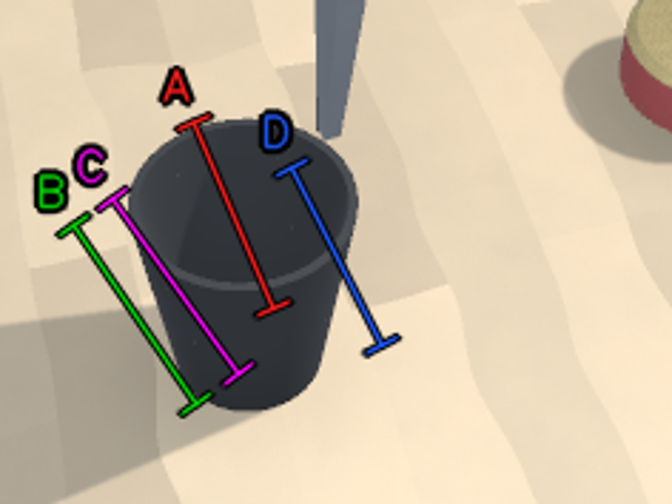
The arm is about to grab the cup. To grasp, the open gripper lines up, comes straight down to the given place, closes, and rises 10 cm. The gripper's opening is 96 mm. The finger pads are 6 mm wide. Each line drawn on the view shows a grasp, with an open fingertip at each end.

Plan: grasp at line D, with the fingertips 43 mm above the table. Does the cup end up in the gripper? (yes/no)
no
